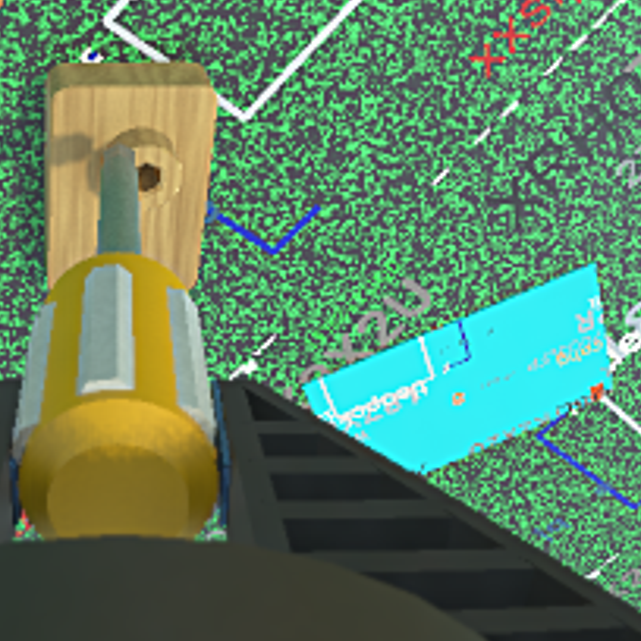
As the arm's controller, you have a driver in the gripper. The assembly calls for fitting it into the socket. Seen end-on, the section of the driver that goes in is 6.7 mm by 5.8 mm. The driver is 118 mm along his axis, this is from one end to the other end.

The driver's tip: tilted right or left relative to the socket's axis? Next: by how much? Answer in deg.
4° right

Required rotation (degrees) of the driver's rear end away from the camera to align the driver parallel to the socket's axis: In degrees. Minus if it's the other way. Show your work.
Tip at (119, 158)
50 mm back along its center line: (118, 249)
If it were straight, that would be at (162, 319)
The difference has a component of 70.7 px toward the camera
At about 5.19 px/mm, that's 70.7 / 5.19 = 13.6 mm
Its rear end leans asin(13.6 / 50) = 16° that way, so its tip points away from the camera
So: 16

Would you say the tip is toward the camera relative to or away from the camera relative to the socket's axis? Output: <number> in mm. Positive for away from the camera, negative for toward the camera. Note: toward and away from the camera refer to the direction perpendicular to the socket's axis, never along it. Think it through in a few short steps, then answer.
Tip at (119, 158), socket at (145, 179)
Gap along the axis ≈ 4.8 mm
Pushed straight in, it lands at (115, 146)
Its miss has a component of 40.0 px toward the camera
Scale that way ≈ 4.3 px/mm
Offset = 40.0 / 4.3 = 9.3 mm
So: -9.3
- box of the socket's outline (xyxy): [129, 165, 161, 194]
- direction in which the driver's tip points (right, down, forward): [0.00, -0.51, 0.86]
